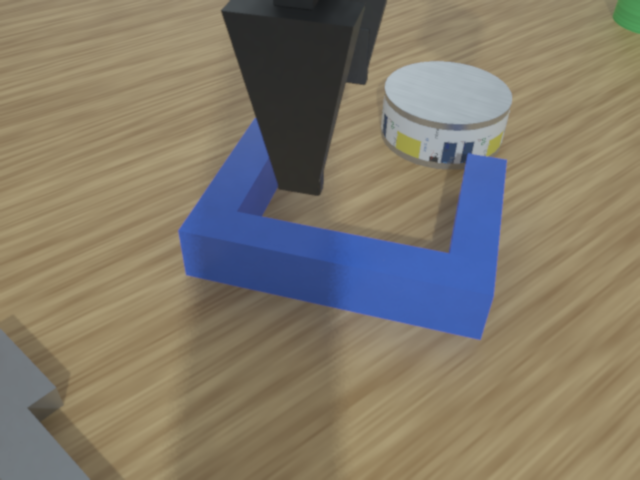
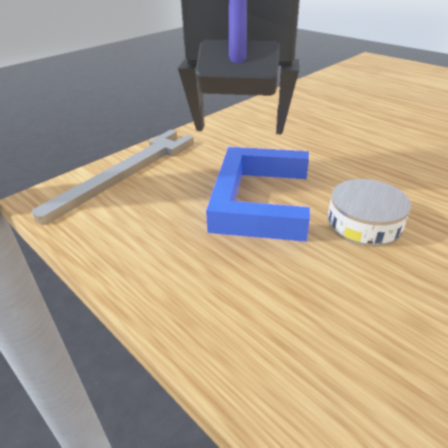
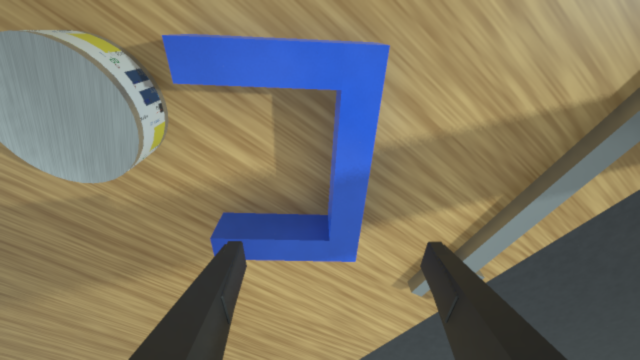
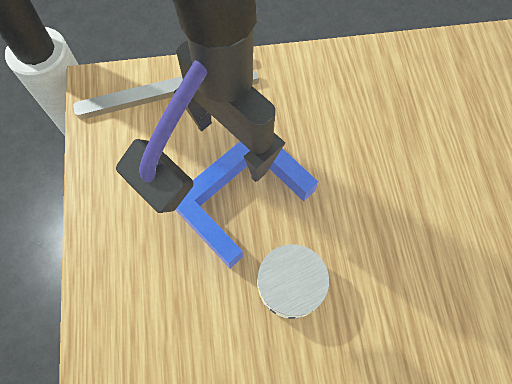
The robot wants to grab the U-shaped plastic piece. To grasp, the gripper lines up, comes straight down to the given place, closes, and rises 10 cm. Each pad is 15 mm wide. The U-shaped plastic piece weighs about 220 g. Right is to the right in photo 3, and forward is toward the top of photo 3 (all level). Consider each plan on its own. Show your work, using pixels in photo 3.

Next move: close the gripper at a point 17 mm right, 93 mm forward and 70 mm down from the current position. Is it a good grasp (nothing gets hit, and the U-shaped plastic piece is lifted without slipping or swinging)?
Open fingertips: [283, 27] and [444, 32]
Their height above the table: 20 mm
Way in: a finger hits the U-shaped plastic piece at [269, 45].
Answer: No

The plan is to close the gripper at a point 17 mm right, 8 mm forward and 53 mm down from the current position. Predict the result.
Open fingertips: [289, 182] and [422, 183]
Their height above the table: 37 mm
Way in: clear.
Between the pads: nothing. They close 5 mm short of it.
Answer: The fingers miss it, and close on air.

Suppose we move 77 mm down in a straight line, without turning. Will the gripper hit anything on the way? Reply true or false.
Path of the gripper's tip: [334, 254] to [328, 175]
Height above the table: 90 mm to 13 mm
Nothing is in the way.
Answer: false
